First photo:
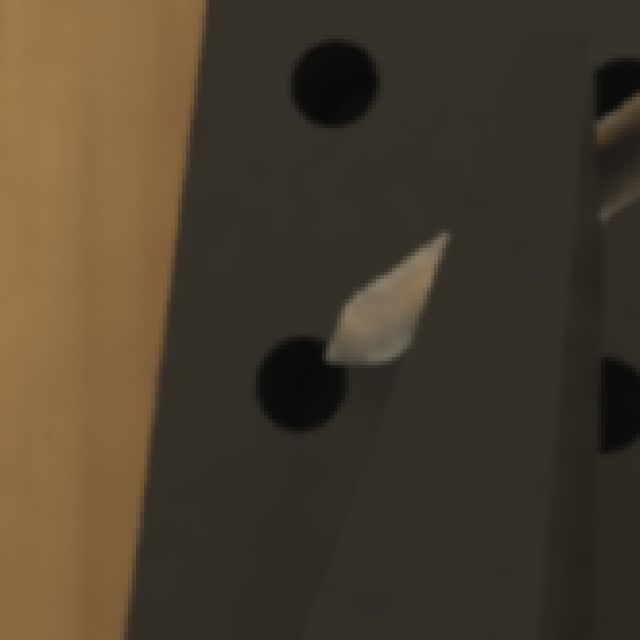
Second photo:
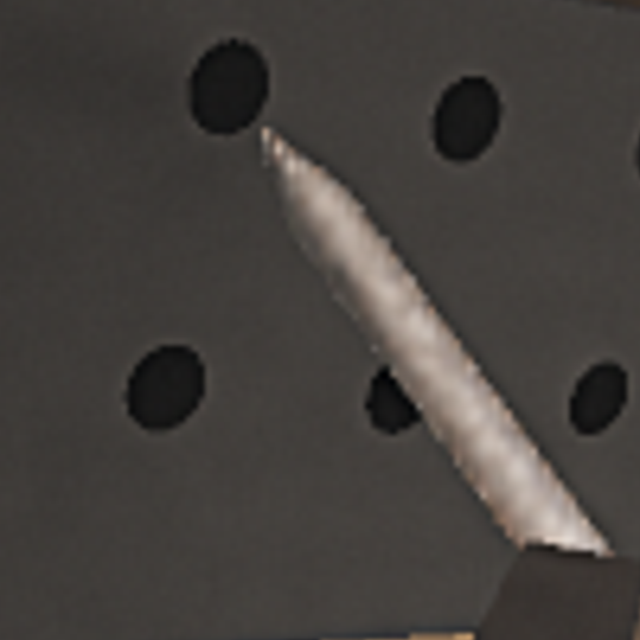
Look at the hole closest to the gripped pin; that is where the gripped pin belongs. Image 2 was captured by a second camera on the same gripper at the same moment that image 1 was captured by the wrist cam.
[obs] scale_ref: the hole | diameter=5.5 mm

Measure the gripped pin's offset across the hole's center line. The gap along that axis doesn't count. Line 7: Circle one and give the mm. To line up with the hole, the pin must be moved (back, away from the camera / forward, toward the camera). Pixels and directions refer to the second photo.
Forward, toward the camera, 1.9 mm
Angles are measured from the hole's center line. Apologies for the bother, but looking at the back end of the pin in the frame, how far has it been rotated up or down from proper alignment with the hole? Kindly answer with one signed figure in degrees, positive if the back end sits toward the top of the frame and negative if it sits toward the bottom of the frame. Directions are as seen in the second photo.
-26°
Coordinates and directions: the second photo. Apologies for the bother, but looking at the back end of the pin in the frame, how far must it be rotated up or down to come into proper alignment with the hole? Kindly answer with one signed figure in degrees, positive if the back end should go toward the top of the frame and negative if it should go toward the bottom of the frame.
+26°
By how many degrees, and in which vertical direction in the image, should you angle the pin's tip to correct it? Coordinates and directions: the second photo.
26° down
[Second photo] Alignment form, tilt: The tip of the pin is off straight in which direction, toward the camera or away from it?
The tip is off straight by 23° toward the camera.
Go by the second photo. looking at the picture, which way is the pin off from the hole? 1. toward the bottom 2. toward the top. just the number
1
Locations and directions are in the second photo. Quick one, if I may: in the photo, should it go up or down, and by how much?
Up, 1.4 mm
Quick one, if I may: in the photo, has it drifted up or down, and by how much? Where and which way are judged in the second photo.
Down, 1.4 mm
